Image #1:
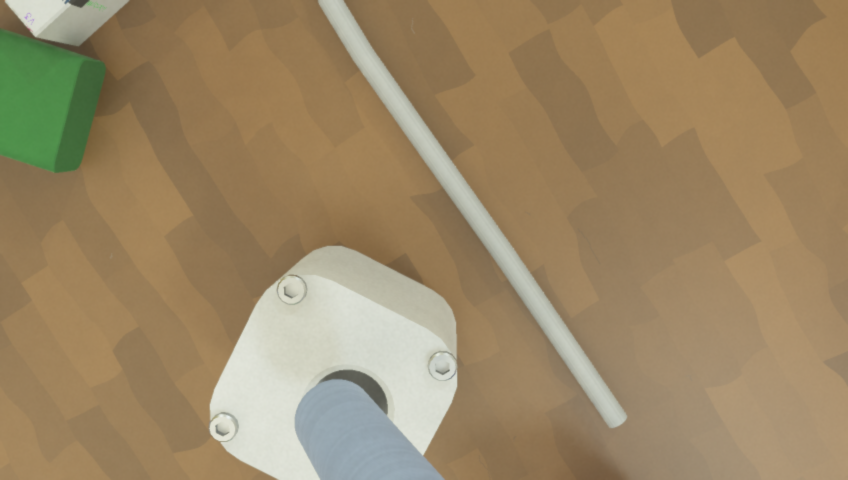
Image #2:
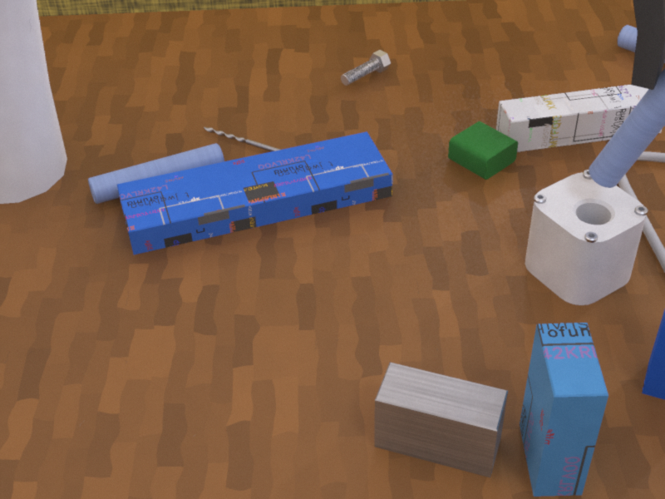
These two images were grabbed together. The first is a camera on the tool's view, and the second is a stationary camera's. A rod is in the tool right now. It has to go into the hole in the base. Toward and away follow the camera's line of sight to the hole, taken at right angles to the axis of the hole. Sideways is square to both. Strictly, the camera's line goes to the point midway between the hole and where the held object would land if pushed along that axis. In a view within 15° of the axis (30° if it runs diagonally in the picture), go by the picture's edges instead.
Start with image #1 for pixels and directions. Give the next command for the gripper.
Swing the rod's back end 19° left and 9° farther from the camera, pivoting on its leading end. Move the rod 2.1 mm right and 4.5 mm farther from the camera. Then push it straight in.
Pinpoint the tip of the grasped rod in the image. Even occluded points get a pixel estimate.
(333, 417)
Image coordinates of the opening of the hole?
(347, 410)
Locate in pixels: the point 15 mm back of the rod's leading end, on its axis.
(352, 444)
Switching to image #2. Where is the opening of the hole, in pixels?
(593, 211)
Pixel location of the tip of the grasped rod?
(602, 176)
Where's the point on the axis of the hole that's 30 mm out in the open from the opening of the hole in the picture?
(603, 163)
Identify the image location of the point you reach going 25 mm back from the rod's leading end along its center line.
(629, 142)
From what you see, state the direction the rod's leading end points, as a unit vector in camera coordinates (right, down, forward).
[-0.29, 0.59, 0.75]
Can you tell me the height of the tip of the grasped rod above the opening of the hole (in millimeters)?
18.5
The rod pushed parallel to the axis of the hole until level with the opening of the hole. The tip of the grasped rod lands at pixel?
(596, 205)
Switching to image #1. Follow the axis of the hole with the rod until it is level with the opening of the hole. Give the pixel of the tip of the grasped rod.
(345, 388)
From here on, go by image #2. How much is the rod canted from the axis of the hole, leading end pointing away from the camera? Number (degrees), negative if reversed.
3
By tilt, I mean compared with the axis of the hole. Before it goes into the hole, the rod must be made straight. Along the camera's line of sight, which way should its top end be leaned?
Away from the camera
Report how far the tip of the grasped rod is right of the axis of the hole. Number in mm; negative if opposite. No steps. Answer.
0.6
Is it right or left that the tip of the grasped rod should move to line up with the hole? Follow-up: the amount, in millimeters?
0.6 mm left
